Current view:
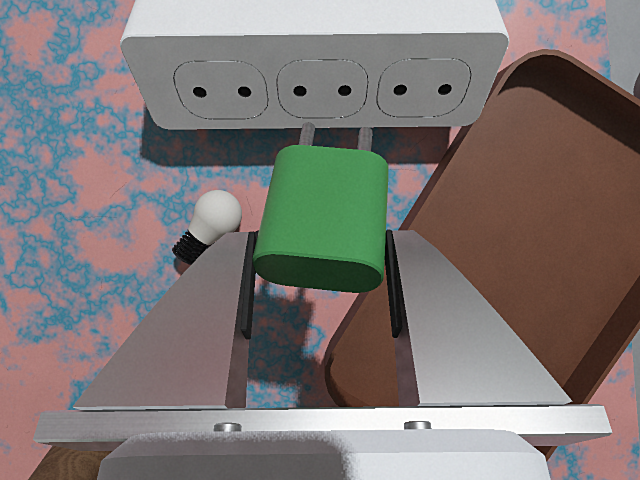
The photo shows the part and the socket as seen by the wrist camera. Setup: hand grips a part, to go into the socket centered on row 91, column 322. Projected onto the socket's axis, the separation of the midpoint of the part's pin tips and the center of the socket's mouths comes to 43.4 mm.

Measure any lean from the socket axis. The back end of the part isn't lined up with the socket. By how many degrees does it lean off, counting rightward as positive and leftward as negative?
-7°

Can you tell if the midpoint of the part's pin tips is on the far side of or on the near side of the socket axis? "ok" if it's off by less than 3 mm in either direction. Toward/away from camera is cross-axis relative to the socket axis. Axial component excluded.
Near side

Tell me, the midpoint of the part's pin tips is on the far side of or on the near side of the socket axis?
Near side

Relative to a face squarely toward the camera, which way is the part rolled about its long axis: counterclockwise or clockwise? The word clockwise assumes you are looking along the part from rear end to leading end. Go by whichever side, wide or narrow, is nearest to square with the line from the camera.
Counterclockwise

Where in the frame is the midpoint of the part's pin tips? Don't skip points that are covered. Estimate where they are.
(337, 128)

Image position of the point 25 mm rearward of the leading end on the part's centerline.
(329, 187)

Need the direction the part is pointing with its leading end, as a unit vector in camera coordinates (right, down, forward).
[0.12, -0.85, 0.52]

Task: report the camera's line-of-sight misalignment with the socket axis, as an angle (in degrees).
40

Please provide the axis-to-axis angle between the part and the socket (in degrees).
7
